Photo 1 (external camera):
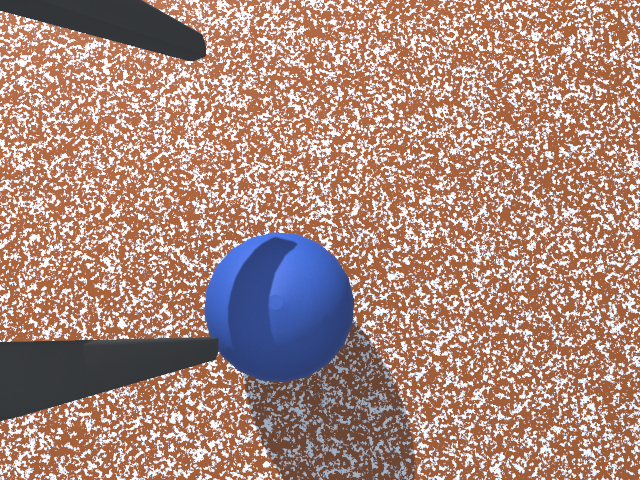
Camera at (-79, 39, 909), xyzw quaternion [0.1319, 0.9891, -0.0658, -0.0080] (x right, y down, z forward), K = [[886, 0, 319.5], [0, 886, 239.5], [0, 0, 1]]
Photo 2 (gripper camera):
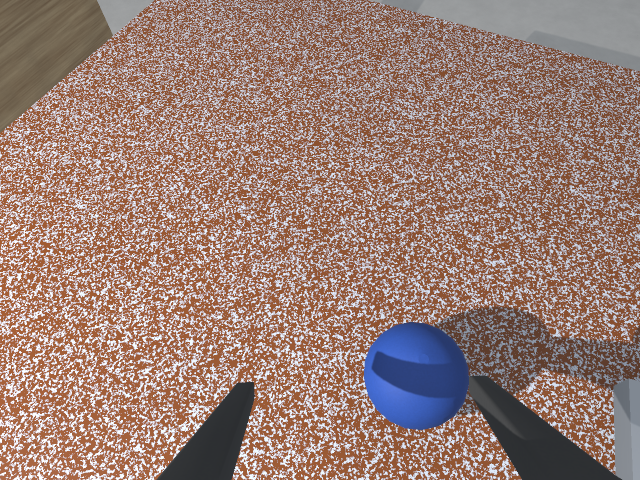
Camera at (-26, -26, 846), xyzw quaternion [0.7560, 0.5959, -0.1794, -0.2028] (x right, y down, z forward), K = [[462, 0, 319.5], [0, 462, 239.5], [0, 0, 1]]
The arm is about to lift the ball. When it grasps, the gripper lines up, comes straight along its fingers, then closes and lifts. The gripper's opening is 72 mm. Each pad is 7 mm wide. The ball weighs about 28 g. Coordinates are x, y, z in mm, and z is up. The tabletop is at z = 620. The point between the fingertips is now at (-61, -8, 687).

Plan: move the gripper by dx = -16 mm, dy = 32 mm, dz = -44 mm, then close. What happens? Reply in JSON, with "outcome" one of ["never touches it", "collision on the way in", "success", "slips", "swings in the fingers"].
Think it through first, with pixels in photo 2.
Open fingertips: (334, 361) and (498, 356)
Their height above the table: 23 mm
Way in: clear.
The fingers overlap it by 25 mm from their tips.
Width at the pads: 43 mm
Once gripped, the pads press on it about 10° from head-on.
Weight: about 28 g
Center of mass: (415, 374)
The pads can hold that.
Answer: {"outcome": "success"}

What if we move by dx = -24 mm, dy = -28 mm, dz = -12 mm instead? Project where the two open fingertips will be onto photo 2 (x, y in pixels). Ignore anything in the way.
(176, 350) and (365, 345)

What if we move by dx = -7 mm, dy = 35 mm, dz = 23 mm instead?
(350, 322) and (585, 315)

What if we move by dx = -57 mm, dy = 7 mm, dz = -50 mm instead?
(266, 295) and (412, 290)
